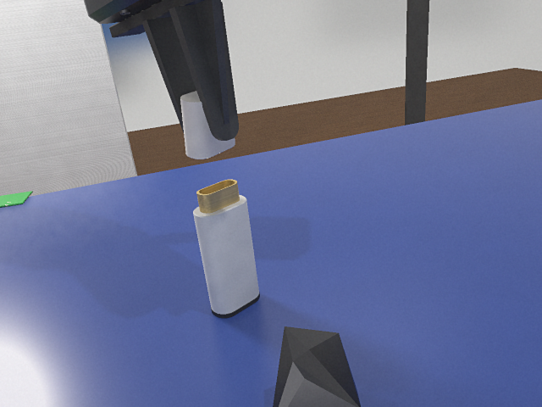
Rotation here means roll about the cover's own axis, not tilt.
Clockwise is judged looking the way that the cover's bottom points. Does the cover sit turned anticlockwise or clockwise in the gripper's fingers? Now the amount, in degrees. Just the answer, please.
9 deg anticlockwise
